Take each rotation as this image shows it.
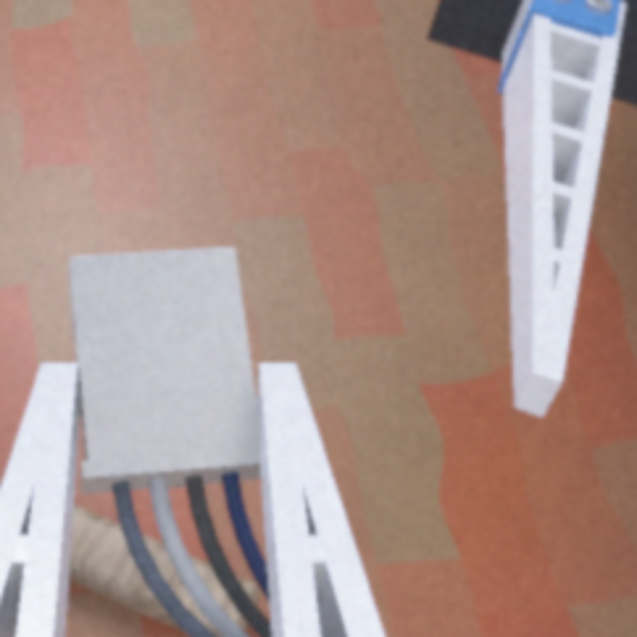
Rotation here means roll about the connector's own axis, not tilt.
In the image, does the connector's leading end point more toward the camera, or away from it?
away

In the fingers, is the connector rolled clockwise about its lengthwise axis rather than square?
yes
